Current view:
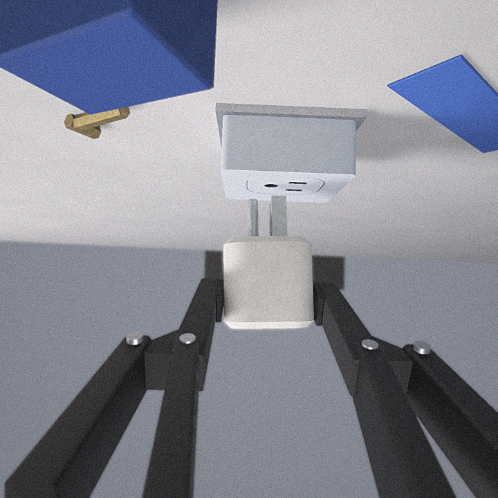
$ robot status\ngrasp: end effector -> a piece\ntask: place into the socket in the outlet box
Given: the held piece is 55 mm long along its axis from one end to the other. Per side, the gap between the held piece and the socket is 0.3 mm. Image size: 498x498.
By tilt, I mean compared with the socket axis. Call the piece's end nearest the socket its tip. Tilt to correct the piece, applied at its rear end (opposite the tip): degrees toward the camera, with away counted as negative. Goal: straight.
-3°

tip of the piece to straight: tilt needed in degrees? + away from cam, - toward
-3°

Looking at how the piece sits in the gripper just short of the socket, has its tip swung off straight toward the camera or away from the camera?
Its tip has swung 3° away from the camera.

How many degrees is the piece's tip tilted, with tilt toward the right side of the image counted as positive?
-3°

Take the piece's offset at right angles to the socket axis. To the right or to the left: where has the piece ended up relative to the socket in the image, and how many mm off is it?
To the left, 8.0 mm
